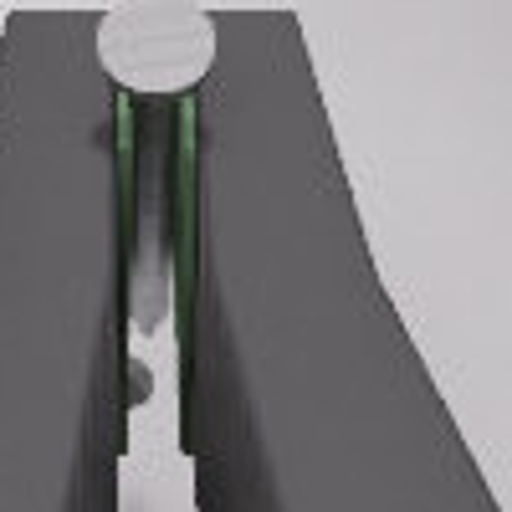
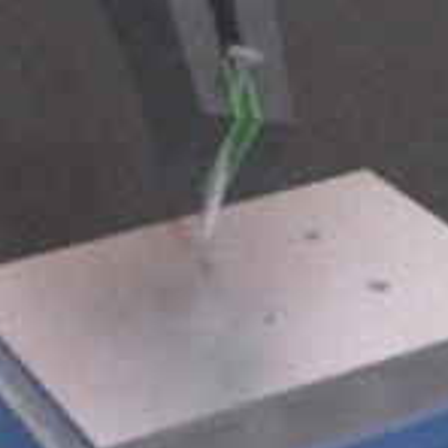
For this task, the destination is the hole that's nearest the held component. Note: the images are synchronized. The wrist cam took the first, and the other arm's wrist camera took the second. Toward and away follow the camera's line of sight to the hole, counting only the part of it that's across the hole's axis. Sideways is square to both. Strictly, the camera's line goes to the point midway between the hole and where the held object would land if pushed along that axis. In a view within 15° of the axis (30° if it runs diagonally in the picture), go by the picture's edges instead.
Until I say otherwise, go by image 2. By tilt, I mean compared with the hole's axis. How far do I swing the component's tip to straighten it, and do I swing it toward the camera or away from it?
9°, away from the camera
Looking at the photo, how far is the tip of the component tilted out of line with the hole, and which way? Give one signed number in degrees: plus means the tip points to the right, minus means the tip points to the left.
-14°
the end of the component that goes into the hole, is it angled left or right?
left
